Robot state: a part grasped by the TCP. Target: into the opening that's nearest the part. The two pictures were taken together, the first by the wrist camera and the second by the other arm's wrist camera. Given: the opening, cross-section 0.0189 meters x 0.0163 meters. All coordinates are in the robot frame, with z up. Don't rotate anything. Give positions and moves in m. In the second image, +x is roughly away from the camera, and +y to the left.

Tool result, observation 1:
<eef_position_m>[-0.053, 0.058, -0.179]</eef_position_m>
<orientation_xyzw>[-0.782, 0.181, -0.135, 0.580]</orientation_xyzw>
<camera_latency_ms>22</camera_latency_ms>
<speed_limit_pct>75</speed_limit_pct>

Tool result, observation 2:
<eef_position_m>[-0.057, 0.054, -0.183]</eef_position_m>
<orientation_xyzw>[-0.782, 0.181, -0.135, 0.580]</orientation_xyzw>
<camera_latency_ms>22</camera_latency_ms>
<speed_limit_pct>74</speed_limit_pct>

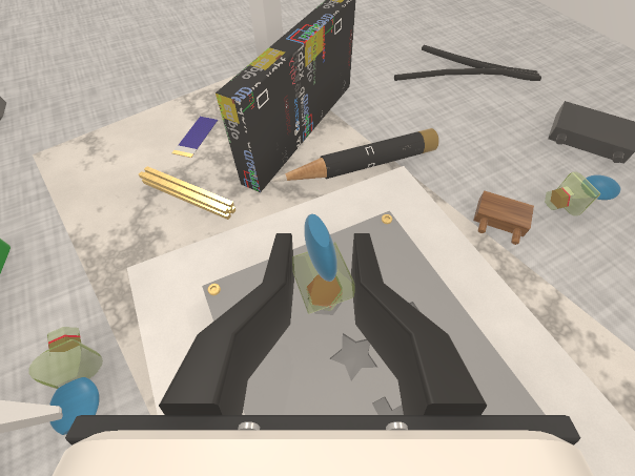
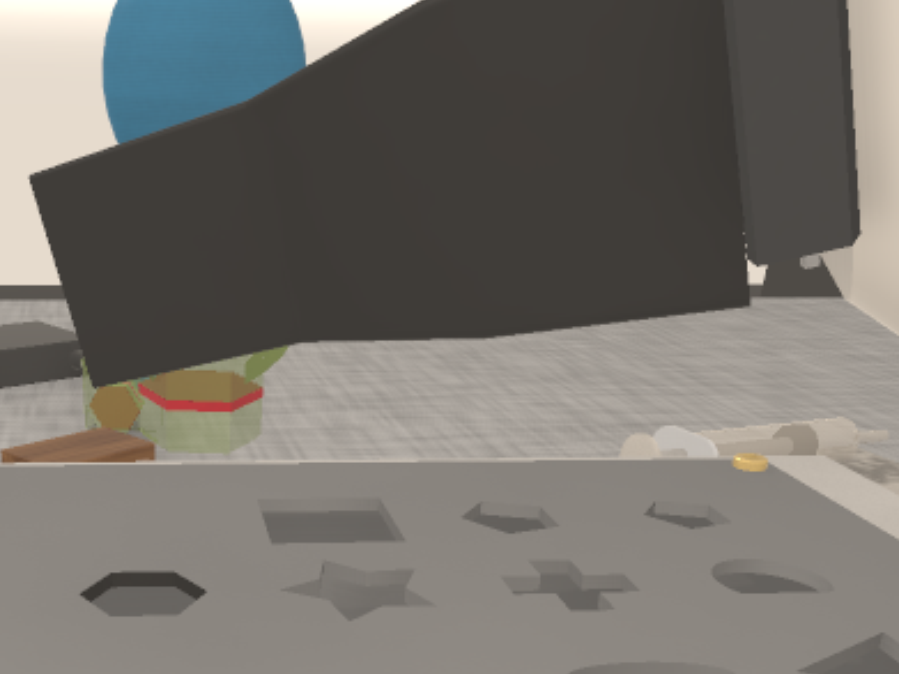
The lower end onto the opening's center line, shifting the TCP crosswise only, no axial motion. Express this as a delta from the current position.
[0.004, 0.008, 0.000]

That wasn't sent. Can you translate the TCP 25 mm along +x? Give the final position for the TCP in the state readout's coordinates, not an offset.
[-0.032, 0.054, -0.183]
